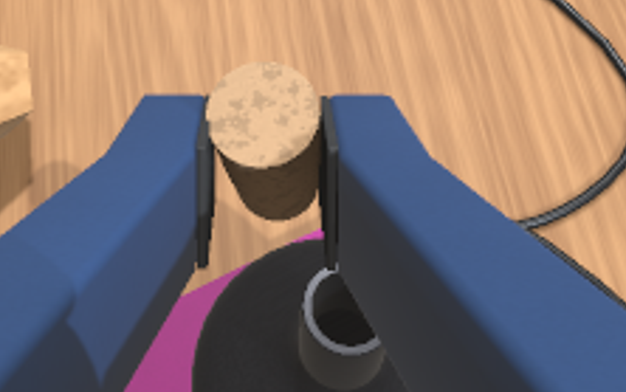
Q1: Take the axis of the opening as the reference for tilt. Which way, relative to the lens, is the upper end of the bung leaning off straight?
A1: Toward the lens

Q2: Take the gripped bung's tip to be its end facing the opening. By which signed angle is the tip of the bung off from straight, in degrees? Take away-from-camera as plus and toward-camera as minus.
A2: +3.8°

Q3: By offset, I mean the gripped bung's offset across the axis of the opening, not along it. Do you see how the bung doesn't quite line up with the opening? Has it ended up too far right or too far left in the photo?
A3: It's ended up too far left.

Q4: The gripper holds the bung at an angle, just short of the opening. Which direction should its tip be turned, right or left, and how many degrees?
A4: Left, 4.6 degrees

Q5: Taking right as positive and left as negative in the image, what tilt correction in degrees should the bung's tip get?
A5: -4.6°

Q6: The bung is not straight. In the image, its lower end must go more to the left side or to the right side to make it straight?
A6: left
